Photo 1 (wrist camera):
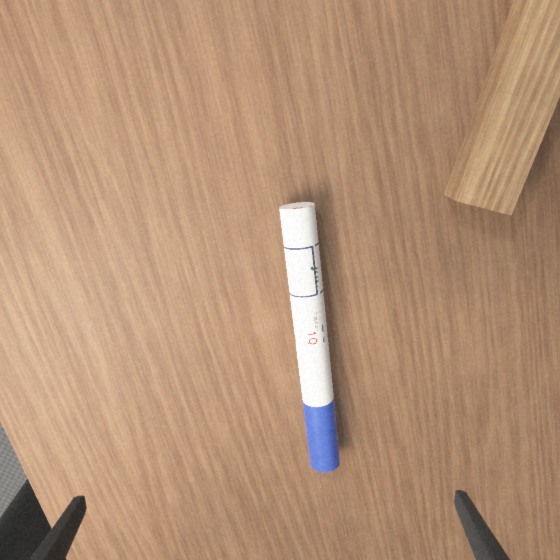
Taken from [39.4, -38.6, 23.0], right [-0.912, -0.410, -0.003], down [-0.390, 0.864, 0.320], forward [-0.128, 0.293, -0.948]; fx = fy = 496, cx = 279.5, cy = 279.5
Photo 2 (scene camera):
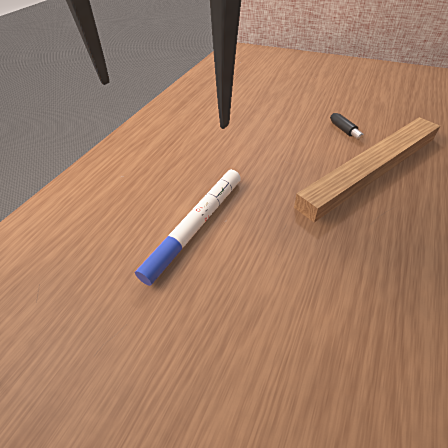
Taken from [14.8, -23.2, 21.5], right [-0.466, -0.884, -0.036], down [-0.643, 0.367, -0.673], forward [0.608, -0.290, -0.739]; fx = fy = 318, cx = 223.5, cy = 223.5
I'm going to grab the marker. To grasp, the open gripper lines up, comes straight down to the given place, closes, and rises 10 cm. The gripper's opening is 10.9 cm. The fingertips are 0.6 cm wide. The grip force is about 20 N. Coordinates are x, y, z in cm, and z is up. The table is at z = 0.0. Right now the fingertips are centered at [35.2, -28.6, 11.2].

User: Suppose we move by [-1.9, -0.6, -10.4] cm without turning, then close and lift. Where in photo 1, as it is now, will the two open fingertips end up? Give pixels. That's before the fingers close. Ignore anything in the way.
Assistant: [204, 348] and [424, 345]

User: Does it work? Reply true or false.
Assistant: true

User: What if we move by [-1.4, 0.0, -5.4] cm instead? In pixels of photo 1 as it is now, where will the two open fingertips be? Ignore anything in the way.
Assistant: [169, 414] and [441, 410]

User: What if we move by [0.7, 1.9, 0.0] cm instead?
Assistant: [47, 539] and [404, 535]

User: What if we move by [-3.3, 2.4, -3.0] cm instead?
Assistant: [181, 518] and [471, 514]

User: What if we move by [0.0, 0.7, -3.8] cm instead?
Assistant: [118, 439] and [411, 435]
